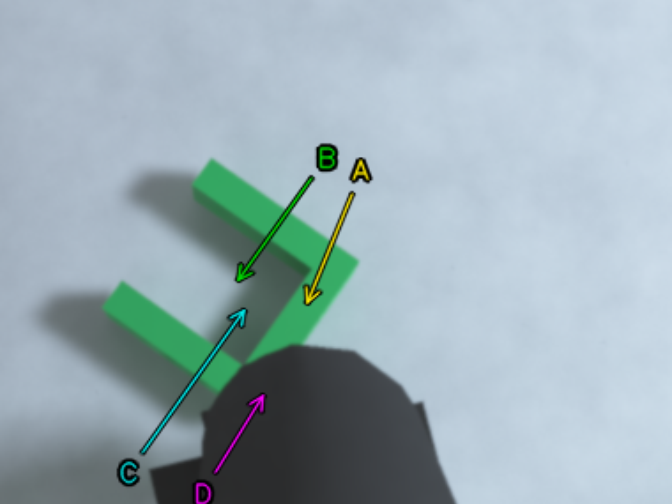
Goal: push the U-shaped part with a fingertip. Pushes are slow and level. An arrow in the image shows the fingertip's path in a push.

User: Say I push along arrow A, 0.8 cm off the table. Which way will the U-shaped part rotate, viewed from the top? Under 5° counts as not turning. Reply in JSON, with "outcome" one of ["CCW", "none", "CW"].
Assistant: {"outcome": "CW"}
